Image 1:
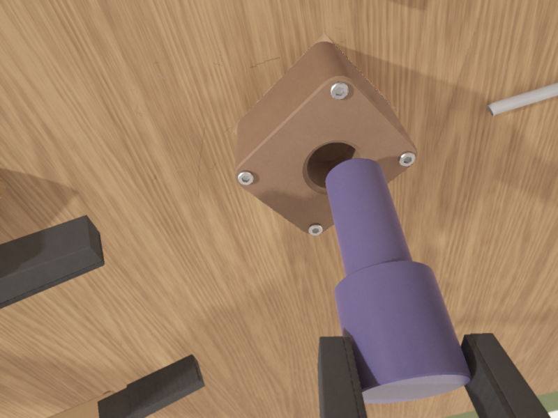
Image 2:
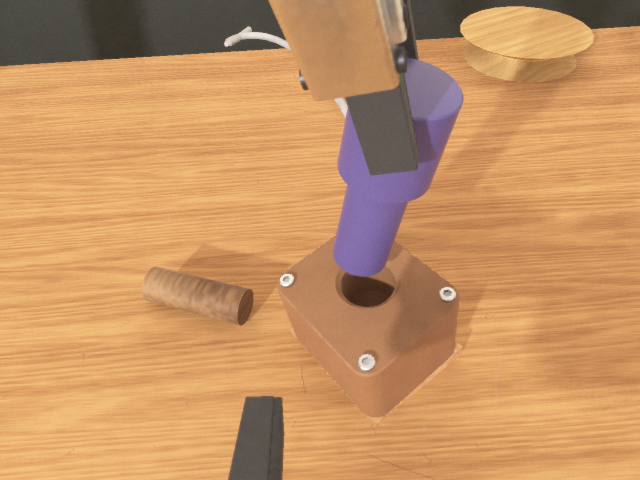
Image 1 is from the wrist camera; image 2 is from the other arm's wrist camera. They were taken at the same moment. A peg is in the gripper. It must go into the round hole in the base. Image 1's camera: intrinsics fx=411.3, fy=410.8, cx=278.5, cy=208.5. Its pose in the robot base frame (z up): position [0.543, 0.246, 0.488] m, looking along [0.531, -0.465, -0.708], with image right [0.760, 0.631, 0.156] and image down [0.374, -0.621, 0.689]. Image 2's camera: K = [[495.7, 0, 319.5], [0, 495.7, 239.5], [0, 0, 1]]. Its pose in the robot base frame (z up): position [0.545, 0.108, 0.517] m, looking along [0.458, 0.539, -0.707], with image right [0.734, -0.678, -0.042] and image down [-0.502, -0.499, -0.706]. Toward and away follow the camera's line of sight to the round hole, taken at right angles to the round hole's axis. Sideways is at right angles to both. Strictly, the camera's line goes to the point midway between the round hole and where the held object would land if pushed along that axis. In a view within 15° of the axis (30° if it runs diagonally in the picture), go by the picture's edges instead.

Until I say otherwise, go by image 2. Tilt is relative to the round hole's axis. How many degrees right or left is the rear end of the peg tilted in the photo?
16° right.
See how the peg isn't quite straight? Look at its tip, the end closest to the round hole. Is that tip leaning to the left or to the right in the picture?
Left
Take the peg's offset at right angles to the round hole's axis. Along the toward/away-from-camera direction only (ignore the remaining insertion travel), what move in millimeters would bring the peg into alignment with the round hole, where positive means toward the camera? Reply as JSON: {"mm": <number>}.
{"mm": 5.8}
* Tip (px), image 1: (352, 174)
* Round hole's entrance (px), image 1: (334, 169)
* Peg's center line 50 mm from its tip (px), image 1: (386, 296)
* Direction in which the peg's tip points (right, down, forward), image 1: [-0.10, -0.81, 0.58]
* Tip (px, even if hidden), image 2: (359, 257)
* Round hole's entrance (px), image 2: (367, 280)
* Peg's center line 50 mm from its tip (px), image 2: (387, 160)
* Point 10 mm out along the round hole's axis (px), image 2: (365, 265)
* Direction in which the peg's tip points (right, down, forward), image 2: [-0.12, 0.65, 0.75]
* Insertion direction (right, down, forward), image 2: [0.16, 0.63, 0.76]
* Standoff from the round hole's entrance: 8.4 mm
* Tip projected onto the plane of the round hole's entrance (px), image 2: (361, 269)
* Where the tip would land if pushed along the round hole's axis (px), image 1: (348, 162)
